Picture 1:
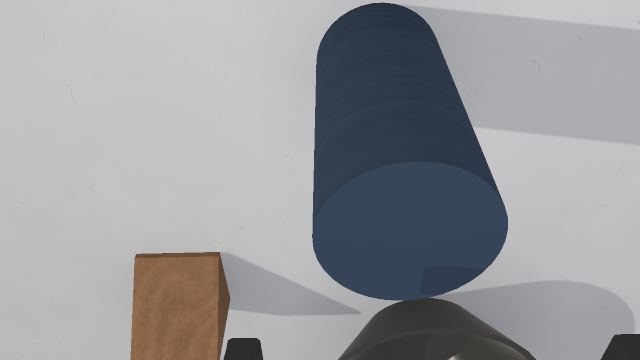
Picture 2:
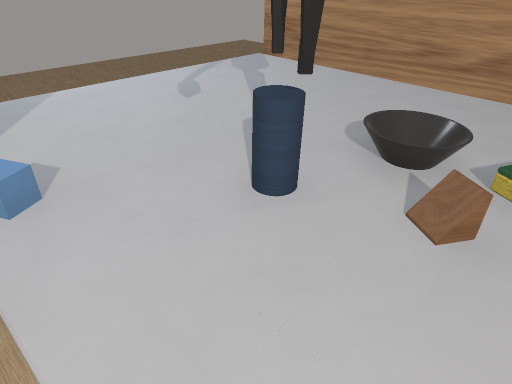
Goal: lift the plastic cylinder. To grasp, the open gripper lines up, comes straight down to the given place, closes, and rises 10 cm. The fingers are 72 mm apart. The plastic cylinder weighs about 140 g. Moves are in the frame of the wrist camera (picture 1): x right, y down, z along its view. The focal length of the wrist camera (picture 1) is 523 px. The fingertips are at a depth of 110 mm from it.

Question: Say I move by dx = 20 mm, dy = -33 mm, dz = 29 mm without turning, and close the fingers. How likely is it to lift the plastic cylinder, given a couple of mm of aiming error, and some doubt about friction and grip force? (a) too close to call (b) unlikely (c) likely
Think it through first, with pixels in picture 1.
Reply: Open fingertips: (350, 191) and (621, 187)
Their height above the table: 73 mm
Way in: a finger hits the plastic cylinder at (329, 257).
Answer: b

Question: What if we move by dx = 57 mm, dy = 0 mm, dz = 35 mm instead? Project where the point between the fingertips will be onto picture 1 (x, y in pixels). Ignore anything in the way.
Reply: (610, 308)

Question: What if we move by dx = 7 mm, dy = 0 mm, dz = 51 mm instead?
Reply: (419, 296)
